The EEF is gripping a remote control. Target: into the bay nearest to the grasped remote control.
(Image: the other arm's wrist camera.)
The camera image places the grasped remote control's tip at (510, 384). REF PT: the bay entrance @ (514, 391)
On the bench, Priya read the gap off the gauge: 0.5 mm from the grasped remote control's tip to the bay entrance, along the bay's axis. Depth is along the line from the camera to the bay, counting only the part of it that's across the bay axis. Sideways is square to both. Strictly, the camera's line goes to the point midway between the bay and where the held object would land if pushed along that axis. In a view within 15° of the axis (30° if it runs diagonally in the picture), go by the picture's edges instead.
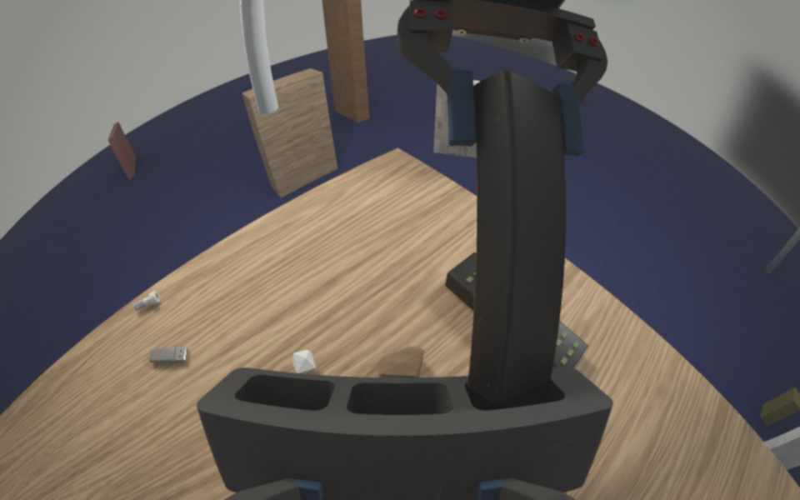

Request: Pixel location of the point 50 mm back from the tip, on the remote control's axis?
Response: (522, 267)

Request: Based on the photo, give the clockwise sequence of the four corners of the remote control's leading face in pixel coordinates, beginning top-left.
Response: (466, 387), (520, 367), (550, 380), (497, 405)

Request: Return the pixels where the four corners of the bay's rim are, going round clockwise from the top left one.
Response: (462, 381), (545, 373), (569, 398), (474, 411)

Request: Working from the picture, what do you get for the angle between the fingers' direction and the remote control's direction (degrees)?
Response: 1°

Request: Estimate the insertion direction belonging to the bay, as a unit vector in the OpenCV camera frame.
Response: [0.00, 1.00, 0.08]

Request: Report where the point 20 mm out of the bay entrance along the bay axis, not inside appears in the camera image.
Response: (520, 346)

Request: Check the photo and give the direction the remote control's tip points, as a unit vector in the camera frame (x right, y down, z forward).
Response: [-0.01, 1.00, 0.06]

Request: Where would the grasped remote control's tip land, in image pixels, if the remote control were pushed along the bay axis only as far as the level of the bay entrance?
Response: (510, 385)

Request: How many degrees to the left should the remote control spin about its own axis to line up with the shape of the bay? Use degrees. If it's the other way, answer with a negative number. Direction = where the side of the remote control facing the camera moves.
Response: 28

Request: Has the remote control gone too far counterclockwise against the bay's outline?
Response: Yes

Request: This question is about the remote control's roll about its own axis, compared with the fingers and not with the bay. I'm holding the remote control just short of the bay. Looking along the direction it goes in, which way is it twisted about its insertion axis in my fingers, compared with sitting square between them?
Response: Counterclockwise

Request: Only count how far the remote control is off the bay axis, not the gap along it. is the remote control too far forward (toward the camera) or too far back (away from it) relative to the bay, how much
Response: too far back, 4.8 mm

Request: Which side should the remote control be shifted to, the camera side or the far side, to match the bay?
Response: The camera side, 4.8 mm.

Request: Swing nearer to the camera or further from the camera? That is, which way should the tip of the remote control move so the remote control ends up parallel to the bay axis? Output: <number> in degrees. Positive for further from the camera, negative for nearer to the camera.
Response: 1

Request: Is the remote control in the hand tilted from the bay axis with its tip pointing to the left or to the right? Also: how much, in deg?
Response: 0°
